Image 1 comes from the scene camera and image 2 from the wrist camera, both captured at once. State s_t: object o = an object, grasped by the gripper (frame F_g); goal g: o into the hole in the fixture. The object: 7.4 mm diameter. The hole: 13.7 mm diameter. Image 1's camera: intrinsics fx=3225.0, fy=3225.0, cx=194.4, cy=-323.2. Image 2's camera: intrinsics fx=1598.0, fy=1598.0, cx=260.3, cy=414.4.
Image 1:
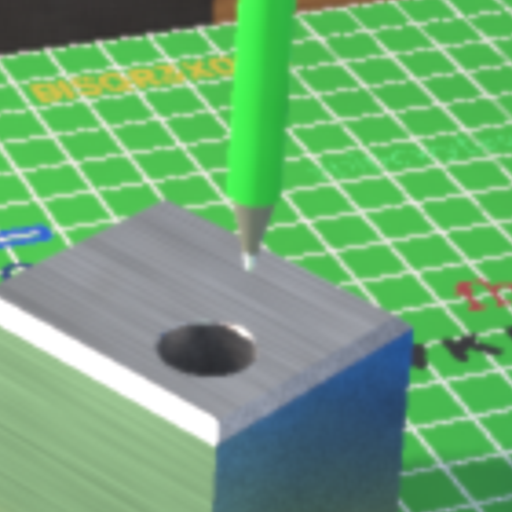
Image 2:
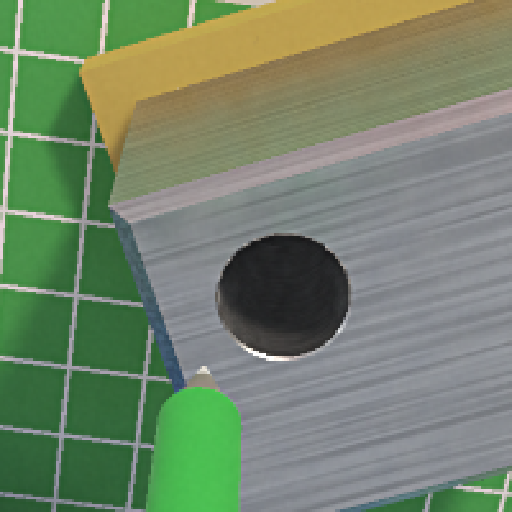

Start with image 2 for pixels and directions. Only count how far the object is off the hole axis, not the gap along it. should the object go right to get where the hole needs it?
yes
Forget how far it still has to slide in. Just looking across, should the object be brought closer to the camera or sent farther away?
closer
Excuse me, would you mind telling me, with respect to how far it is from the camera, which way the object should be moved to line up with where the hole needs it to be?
Nearer the camera
